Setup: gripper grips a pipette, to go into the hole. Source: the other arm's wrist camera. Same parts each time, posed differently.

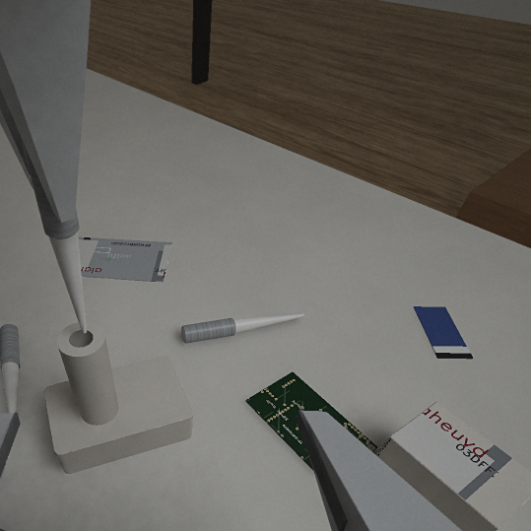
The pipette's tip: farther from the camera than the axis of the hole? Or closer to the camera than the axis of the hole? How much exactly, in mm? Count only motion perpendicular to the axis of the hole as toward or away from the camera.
Farther, 0.6 mm
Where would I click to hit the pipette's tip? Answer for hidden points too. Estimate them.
(84, 331)
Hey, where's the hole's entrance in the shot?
(81, 338)
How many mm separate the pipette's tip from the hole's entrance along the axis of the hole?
3.1 mm

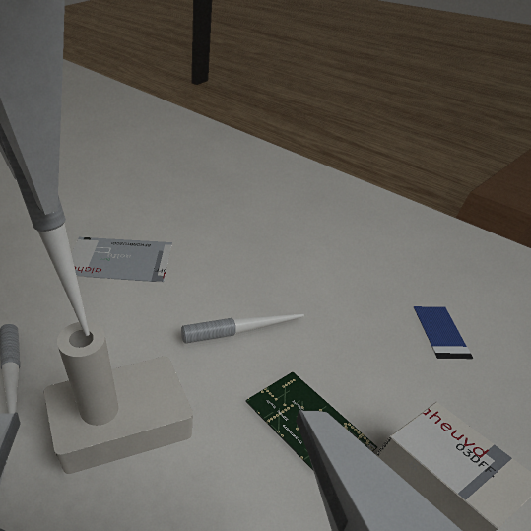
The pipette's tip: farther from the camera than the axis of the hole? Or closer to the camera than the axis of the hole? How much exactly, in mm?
Farther, 1.3 mm
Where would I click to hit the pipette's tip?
(87, 334)
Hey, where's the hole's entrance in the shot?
(81, 338)
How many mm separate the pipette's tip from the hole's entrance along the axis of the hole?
0.4 mm

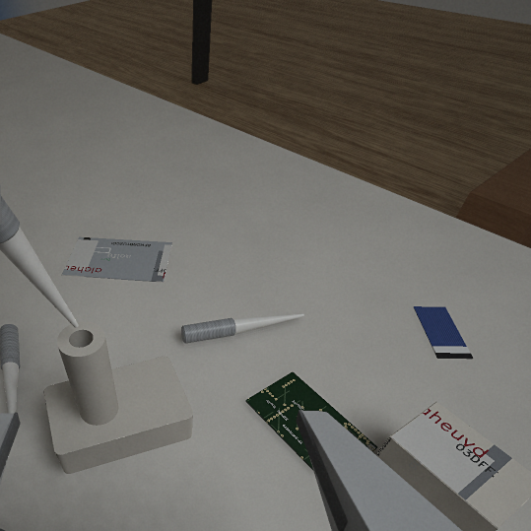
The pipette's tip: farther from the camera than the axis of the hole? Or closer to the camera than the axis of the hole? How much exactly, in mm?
Closer, 1.7 mm
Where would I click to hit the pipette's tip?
(76, 325)
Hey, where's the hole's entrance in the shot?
(81, 338)
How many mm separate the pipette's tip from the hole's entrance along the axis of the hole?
10.0 mm

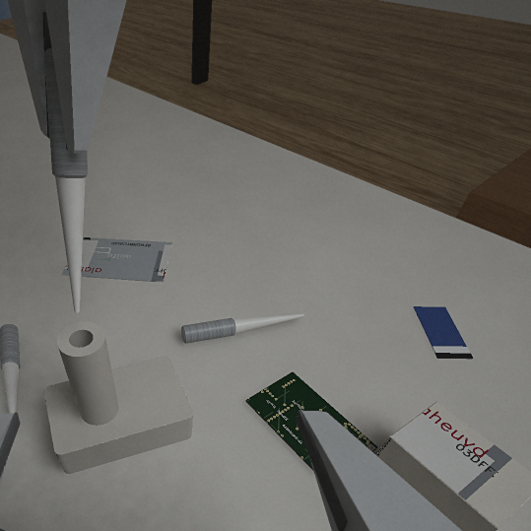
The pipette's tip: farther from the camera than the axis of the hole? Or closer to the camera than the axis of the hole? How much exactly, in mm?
Closer, 3.5 mm
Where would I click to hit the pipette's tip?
(76, 311)
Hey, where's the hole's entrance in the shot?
(81, 338)
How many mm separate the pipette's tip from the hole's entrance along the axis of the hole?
19.5 mm

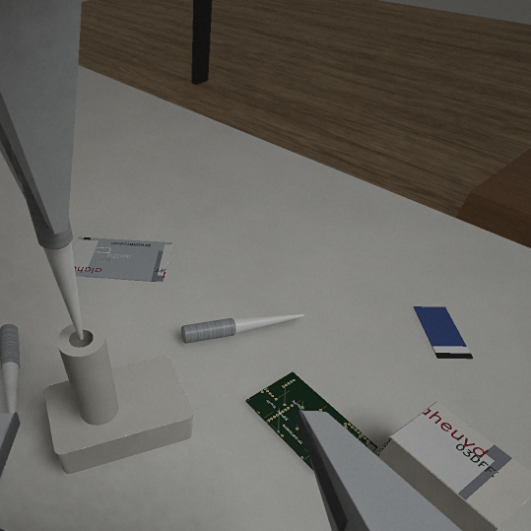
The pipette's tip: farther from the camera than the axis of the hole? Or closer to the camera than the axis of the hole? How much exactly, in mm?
0.0 mm
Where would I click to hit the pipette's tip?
(81, 338)
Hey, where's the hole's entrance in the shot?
(81, 338)
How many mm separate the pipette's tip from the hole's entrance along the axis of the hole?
0.1 mm

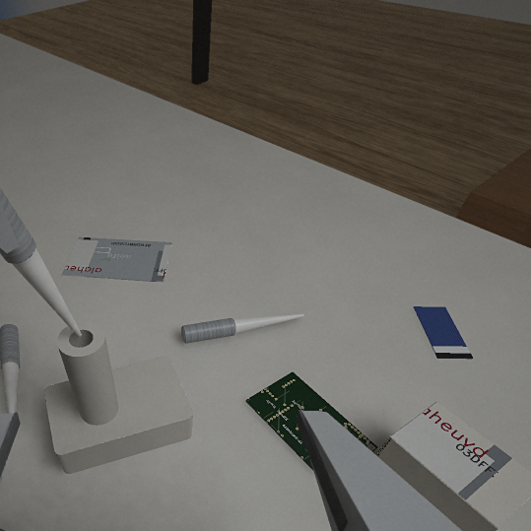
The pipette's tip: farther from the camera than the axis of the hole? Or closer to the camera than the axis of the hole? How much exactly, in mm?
Farther, 1.6 mm
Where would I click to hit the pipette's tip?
(79, 334)
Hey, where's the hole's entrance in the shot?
(81, 338)
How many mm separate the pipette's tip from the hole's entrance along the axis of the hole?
0.9 mm

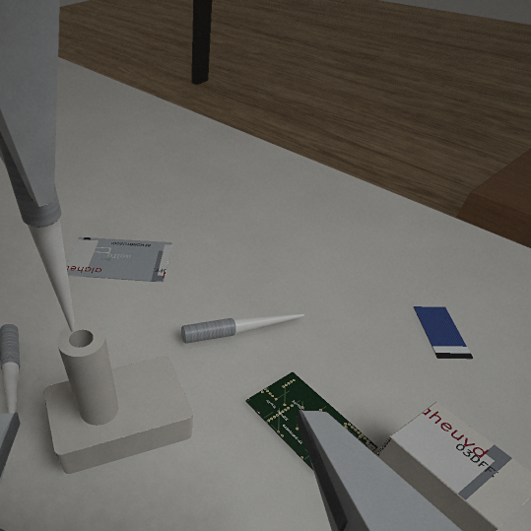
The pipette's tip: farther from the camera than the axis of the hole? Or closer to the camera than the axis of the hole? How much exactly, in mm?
Closer, 9.1 mm
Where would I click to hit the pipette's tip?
(73, 330)
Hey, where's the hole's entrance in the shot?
(81, 338)
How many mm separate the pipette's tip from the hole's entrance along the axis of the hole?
15.1 mm

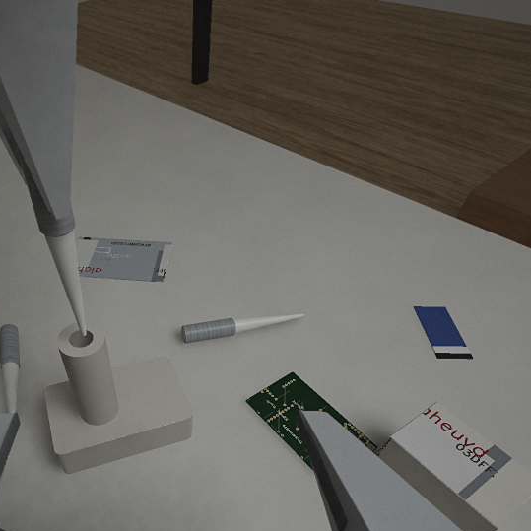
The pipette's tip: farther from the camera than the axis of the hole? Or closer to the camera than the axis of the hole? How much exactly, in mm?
Closer, 3.6 mm
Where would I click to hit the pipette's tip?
(83, 334)
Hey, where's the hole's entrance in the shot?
(81, 338)
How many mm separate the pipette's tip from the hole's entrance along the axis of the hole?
5.9 mm
